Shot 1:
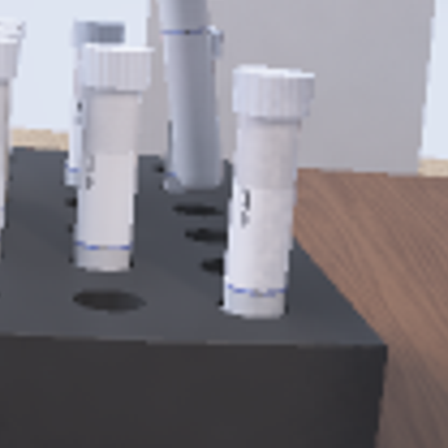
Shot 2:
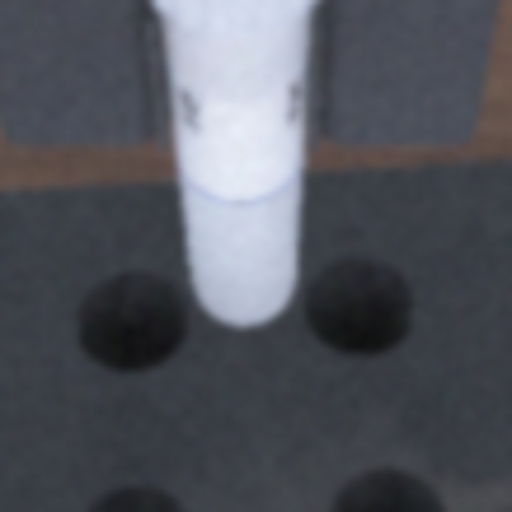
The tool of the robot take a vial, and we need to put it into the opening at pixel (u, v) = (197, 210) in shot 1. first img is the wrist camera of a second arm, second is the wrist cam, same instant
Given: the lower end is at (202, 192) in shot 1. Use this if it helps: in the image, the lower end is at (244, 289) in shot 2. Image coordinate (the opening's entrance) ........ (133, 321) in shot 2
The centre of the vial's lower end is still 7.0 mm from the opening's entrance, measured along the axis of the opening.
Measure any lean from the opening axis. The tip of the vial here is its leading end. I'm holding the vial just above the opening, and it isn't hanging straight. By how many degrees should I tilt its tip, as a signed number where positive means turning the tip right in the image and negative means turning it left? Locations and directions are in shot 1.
-11°

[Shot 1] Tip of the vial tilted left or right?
Right

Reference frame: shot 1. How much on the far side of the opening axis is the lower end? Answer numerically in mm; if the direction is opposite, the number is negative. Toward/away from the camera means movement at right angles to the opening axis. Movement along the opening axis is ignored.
-12.7

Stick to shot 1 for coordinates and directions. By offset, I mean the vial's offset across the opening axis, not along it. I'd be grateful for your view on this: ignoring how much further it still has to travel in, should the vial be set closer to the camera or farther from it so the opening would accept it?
farther

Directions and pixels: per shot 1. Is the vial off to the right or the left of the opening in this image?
The right

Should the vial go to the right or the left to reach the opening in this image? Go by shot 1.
The left
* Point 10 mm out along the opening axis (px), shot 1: (200, 170)
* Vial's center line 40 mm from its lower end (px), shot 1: (184, 21)
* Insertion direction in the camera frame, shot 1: [-0.09, 0.99, 0.06]
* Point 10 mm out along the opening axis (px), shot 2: (126, 276)
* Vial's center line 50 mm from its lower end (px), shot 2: (238, 81)
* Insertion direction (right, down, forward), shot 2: [0.00, 0.66, 0.75]
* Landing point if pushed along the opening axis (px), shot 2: (245, 321)
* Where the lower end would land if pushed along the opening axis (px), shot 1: (200, 222)

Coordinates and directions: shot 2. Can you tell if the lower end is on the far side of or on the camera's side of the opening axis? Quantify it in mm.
Camera's side, 1.5 mm
